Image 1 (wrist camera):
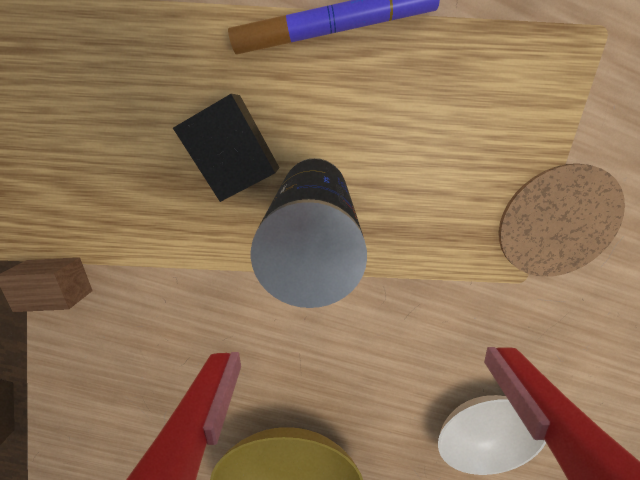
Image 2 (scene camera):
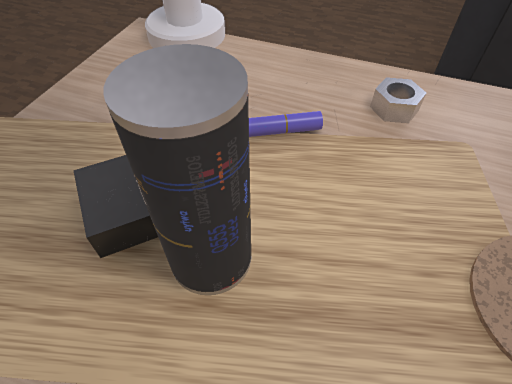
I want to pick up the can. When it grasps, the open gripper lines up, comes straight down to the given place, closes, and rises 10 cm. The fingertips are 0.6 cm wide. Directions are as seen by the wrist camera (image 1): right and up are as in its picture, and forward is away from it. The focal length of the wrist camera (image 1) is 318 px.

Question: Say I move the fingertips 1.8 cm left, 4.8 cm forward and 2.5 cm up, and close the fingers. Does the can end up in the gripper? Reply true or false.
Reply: false

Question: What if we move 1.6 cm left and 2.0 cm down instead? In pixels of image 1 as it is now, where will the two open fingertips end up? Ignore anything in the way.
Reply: (187, 426) and (430, 422)

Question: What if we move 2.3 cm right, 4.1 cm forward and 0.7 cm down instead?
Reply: (318, 340) and (489, 336)

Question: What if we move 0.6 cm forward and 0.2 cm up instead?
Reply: (245, 346) and (474, 341)

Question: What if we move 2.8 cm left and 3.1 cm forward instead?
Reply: (188, 329) and (371, 325)

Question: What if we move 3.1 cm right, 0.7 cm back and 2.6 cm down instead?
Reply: (345, 461) and (610, 457)

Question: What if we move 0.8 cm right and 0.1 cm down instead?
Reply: (266, 362) and (510, 357)

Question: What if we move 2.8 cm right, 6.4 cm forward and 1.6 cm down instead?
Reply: (329, 342) and (475, 339)

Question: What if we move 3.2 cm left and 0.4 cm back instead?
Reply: (124, 363) and (377, 358)
